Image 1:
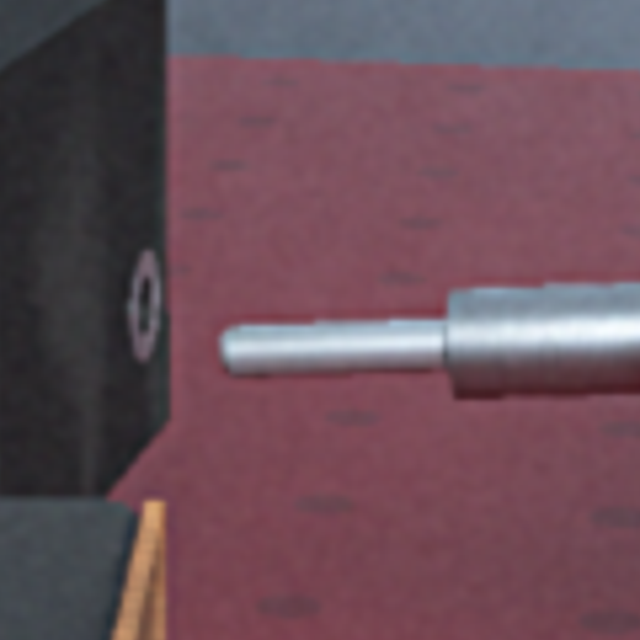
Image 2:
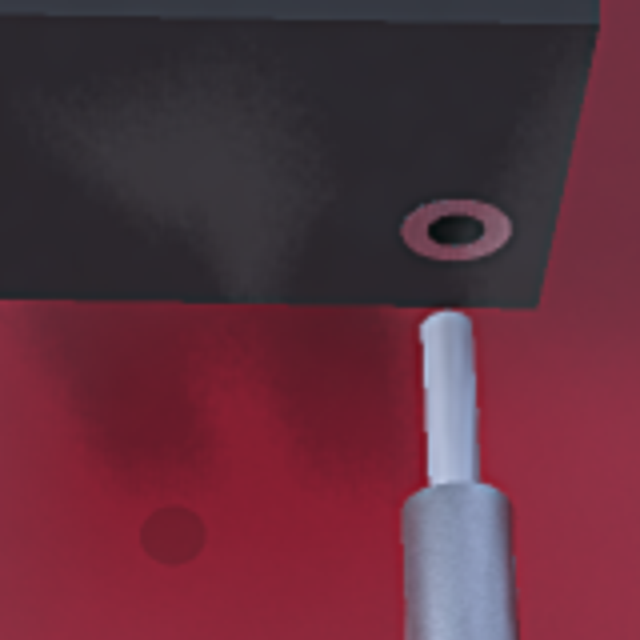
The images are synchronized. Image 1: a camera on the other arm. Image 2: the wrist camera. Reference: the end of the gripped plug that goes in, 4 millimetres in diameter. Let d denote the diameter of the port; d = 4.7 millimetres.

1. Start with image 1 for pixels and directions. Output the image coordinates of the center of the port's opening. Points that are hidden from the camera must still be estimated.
[145, 305]

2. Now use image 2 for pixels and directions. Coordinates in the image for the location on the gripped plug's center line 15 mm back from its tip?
[455, 478]

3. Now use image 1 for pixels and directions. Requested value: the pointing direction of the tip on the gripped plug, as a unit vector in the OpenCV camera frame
[-0.98, 0.03, 0.19]

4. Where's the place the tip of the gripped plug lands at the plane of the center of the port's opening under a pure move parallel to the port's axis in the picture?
[143, 347]

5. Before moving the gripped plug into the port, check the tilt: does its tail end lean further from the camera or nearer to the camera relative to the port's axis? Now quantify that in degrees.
nearer, 0.3°

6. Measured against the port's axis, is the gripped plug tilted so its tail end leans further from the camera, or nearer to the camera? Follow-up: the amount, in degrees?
nearer, 0.3°

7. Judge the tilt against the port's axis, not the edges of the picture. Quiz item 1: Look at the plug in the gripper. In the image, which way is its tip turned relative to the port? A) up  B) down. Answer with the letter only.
B

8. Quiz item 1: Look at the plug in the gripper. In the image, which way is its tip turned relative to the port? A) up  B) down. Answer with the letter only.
B

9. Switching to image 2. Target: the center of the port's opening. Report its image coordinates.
[456, 230]

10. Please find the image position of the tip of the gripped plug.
[446, 321]

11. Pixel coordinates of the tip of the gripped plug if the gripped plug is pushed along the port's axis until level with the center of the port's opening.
[446, 252]

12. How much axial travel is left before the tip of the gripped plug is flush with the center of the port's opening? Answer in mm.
6.5 mm

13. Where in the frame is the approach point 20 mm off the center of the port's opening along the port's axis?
[459, 451]

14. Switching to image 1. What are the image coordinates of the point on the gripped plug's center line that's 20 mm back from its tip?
[480, 344]

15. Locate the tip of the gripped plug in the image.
[225, 352]

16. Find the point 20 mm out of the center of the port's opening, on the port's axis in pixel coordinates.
[398, 322]

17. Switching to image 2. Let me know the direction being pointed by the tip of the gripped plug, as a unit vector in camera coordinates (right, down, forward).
[0.00, -0.88, 0.47]

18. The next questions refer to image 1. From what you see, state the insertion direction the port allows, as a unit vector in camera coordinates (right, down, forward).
[-0.98, -0.07, 0.18]

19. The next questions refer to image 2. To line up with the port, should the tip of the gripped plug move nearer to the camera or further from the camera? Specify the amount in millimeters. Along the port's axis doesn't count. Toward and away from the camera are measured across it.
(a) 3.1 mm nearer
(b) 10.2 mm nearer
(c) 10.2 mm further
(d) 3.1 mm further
a

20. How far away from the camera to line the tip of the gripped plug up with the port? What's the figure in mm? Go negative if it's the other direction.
-3.1
